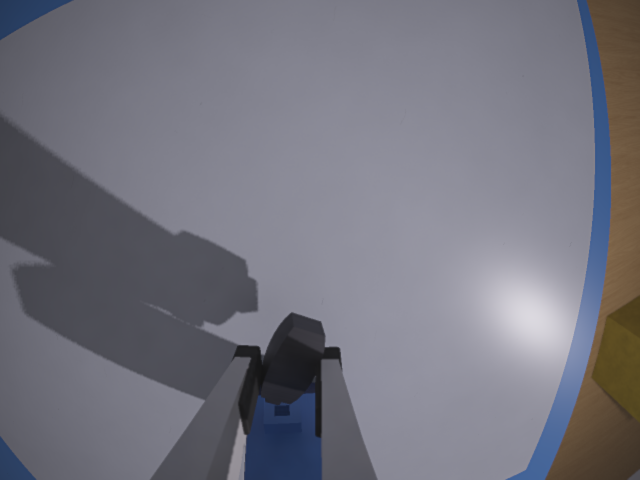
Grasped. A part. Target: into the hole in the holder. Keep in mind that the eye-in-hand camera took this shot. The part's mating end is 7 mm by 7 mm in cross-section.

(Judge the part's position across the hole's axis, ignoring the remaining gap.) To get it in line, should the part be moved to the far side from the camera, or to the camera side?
To the far side from the camera, 2 mm.

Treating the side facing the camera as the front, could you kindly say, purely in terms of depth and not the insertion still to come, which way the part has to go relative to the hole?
Toward the back

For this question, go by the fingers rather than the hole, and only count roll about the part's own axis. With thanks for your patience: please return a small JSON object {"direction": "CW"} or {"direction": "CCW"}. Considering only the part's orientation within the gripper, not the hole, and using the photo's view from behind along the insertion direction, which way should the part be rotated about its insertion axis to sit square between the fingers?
{"direction": "CW"}

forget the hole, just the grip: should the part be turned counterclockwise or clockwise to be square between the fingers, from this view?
clockwise

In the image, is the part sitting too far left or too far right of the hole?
Left

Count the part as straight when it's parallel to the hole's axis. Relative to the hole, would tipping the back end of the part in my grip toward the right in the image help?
No

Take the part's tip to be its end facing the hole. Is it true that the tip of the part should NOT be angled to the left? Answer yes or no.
yes
